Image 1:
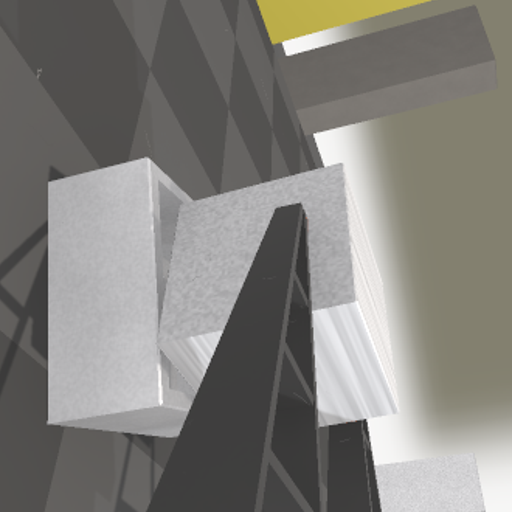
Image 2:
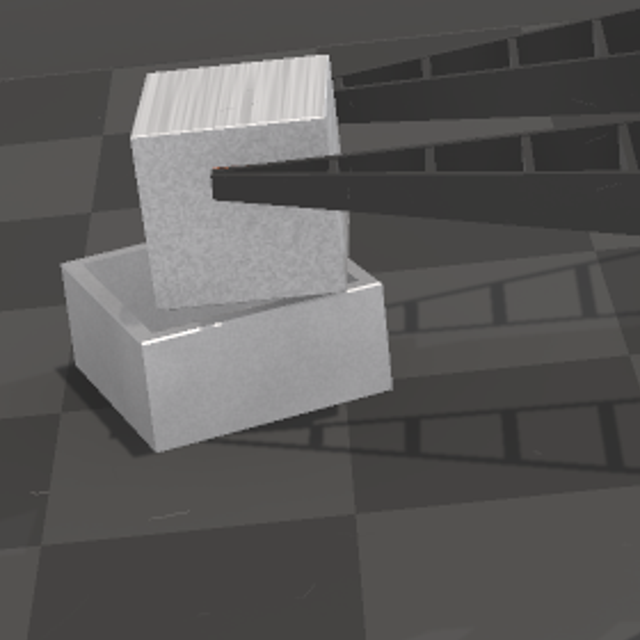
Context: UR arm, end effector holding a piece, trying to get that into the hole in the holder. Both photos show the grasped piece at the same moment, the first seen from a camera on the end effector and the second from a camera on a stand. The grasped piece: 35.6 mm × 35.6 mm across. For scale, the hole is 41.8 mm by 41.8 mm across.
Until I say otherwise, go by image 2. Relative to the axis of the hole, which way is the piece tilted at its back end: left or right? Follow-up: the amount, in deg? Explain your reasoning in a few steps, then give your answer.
Leading end at (256, 264)
30 mm back along its center line: (235, 118)
If it were straight, that would be at (238, 117)
The difference has a component of 3.3 px left
At about 5.33 px/mm, that's 3.3 / 5.33 = 0.6 mm
Its back end leans asin(0.6 / 30) = 1° that way, so its leading end points right
=> left, 1°
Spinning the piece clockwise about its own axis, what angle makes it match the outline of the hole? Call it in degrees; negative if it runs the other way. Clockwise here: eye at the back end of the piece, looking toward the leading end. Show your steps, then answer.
Across its leading end, its midline runs from (164, 274) to (348, 255)
Matched to the hole, that would run from (170, 288) to (340, 241)
So it's rolled about 24° clockwise
=> -24
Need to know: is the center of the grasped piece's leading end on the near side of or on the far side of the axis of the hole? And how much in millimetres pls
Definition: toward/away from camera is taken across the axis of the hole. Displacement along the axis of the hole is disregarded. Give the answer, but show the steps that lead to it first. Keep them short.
Image 2: leading end at (256, 264), hole at (217, 272)
Image 1: leading end at (207, 324), hole at (207, 305)
Let g be the gap along the axis, d the offset away from image 2's camera, and s the offset to the right in image 2
s ≈ 7.6 mm
In image 2 it looks 0.5 mm out along the axis: 0.93 g + 0.37 d = 0.5
In image 1 it looks 3.8 mm across the axis (down is positive): 0.61 d + 0.8 s = 3.8
Solving: g = 2.0 mm, d = -3.7 mm
=> near side, 3.7 mm
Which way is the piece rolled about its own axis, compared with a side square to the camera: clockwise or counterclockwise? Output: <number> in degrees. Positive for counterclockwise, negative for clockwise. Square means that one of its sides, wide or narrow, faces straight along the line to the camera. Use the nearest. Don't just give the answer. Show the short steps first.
Across its leading end, its midline runs from (164, 274) to (348, 255)
Square to the camera, that would run from (164, 277) to (347, 252)
So it's rolled about 6° clockwise
=> -6
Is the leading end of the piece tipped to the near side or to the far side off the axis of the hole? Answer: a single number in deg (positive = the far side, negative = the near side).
1
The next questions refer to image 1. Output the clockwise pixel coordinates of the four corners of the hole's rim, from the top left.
(158, 179), (233, 248), (248, 410), (169, 388)
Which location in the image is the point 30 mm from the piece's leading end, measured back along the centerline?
(347, 293)
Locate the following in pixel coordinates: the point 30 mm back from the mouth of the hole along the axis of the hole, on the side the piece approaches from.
(340, 279)
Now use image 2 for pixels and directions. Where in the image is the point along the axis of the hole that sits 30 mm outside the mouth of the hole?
(199, 125)
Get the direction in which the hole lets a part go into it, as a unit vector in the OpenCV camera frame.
[0.10, 0.92, 0.37]
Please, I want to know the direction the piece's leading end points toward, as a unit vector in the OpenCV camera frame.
[0.12, 0.91, 0.39]
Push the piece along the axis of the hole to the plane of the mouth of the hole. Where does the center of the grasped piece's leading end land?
(257, 274)
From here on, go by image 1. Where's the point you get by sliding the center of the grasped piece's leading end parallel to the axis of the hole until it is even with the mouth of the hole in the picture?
(198, 326)
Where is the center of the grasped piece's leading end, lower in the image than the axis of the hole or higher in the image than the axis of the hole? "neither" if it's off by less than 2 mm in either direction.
lower
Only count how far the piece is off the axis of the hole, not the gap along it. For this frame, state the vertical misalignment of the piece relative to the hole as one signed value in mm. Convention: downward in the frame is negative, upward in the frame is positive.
-3.9 mm
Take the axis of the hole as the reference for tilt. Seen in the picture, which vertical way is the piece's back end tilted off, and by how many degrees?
Up, 2°
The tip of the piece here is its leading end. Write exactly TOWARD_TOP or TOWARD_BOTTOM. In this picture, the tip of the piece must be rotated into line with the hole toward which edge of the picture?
TOWARD_TOP
